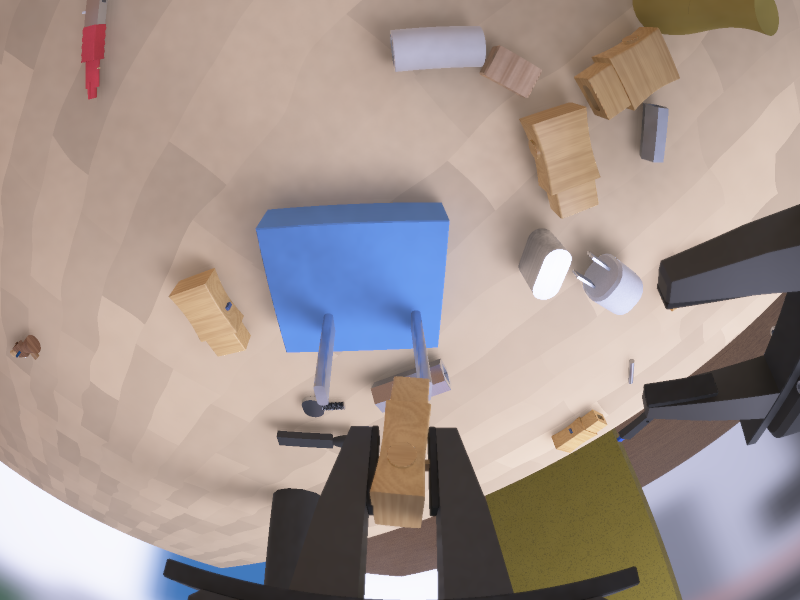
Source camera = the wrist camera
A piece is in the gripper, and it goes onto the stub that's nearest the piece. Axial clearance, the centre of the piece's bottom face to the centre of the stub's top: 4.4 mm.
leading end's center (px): [411, 396]
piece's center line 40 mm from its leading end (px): [399, 492]
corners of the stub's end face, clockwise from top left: [421, 382], [432, 381], [430, 401], [419, 402]
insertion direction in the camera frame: [-0.08, -0.61, 0.79]
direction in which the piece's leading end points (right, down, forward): [0.09, -0.57, 0.82]
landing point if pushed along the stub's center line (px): [410, 387]
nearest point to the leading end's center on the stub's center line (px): [427, 401]
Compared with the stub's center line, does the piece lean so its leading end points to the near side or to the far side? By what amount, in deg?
far side, 4°
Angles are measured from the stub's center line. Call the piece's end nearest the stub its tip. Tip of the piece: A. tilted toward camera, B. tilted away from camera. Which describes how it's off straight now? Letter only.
B
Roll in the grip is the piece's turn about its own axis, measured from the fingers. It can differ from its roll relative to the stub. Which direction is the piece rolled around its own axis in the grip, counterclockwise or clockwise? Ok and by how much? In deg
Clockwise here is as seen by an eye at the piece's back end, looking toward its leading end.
0°
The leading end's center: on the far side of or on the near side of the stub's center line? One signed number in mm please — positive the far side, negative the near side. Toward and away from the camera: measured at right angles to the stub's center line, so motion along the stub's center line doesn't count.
-4.5
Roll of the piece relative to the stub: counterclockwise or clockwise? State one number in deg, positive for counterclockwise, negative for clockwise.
0
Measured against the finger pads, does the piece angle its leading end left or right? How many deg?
right, 5°
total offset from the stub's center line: 7.4 mm
